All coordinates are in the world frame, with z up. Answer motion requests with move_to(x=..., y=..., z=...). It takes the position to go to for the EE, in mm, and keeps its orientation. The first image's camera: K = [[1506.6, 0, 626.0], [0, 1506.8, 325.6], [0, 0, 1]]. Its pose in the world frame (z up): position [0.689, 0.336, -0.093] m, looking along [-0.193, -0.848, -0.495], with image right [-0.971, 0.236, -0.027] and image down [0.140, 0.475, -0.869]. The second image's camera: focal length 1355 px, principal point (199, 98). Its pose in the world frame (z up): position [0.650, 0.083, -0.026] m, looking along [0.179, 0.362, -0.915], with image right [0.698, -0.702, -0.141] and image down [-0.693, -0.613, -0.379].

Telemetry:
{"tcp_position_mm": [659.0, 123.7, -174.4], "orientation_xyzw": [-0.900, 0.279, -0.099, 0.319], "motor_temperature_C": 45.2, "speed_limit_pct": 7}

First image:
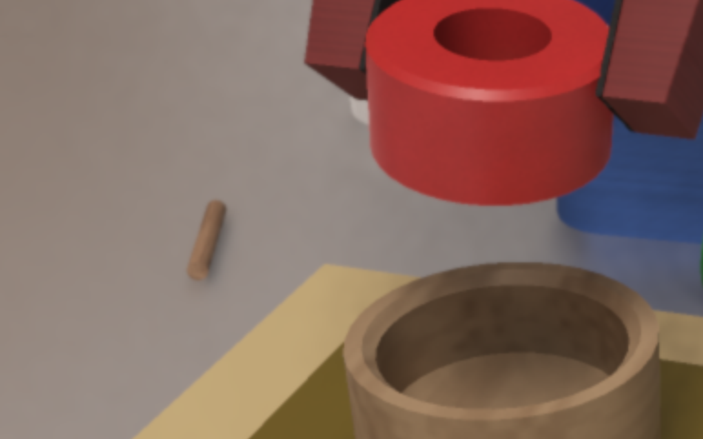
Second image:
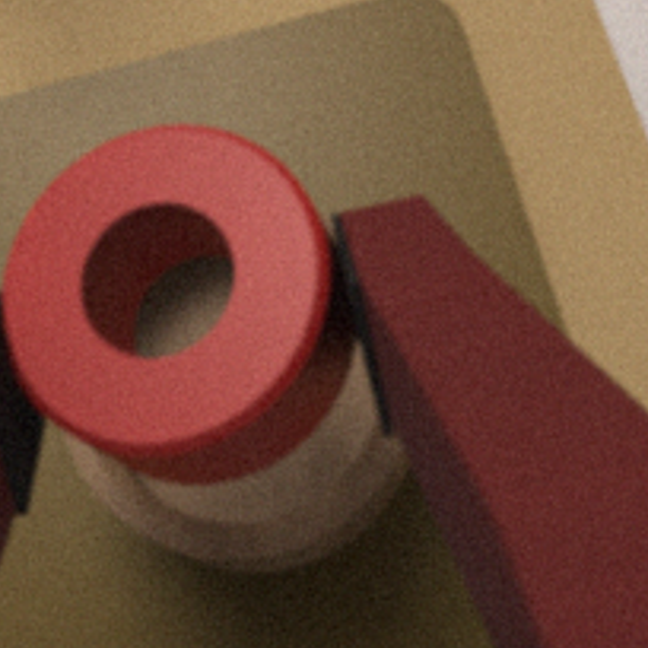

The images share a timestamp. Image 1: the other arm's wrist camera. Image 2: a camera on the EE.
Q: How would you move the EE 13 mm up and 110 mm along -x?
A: move_to(x=549.0, y=123.7, z=-161.4)
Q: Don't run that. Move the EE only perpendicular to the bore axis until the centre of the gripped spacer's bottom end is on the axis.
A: move_to(x=659.9, y=125.0, z=-174.4)
